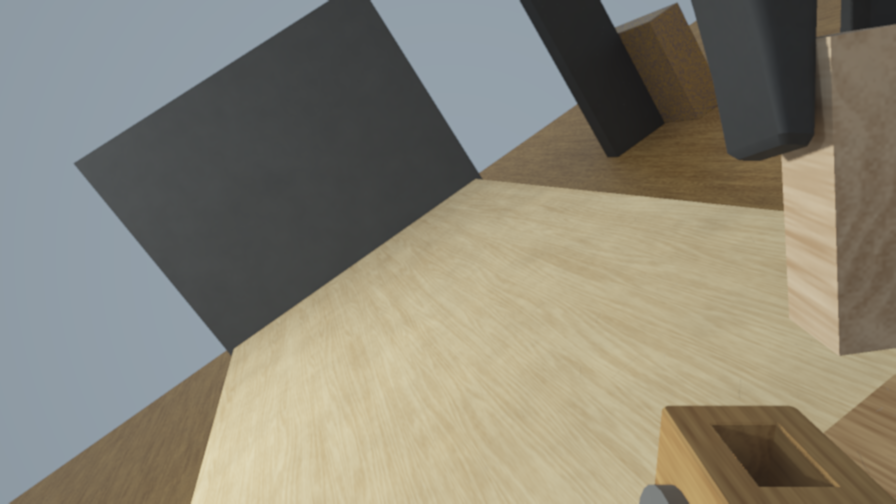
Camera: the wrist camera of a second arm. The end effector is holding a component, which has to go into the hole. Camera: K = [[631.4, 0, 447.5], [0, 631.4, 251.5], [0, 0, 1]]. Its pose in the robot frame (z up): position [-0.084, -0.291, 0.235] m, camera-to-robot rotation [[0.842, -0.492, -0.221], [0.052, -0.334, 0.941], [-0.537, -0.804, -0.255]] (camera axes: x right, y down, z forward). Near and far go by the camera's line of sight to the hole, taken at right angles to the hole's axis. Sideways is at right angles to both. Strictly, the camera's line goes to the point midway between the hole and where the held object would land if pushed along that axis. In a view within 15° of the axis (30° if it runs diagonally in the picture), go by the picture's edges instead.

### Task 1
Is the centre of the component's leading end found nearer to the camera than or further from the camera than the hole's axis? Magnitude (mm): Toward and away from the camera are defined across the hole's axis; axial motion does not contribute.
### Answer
Further, 11 mm
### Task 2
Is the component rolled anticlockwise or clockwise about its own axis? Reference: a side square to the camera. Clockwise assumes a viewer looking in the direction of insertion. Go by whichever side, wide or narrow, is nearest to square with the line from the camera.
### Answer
Anticlockwise
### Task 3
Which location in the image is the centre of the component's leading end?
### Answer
x=843, y=331
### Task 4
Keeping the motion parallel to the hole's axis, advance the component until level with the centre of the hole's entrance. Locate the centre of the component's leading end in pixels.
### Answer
x=827, y=426
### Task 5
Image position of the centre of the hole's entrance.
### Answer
x=768, y=451
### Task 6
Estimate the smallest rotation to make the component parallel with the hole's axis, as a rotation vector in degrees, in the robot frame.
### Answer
[0, 10, -1]
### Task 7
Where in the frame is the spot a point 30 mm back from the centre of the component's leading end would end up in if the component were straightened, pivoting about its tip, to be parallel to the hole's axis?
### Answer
x=882, y=102
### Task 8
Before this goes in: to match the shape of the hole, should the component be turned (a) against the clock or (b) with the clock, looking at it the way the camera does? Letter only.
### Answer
a
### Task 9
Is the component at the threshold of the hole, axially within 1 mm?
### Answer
No
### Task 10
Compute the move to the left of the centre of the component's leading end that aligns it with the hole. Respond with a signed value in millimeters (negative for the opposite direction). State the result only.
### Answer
6
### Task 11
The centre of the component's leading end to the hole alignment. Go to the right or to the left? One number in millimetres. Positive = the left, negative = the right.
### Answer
6
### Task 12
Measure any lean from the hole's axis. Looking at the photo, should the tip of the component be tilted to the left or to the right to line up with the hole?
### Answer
To the left.
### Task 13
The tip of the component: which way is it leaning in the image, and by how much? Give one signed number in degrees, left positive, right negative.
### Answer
-9°
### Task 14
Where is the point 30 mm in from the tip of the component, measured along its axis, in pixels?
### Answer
x=837, y=106
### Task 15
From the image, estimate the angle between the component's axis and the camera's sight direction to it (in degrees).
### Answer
67 degrees
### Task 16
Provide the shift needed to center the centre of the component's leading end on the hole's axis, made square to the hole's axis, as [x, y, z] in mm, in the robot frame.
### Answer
[-8.9, -6.8, 6.3]
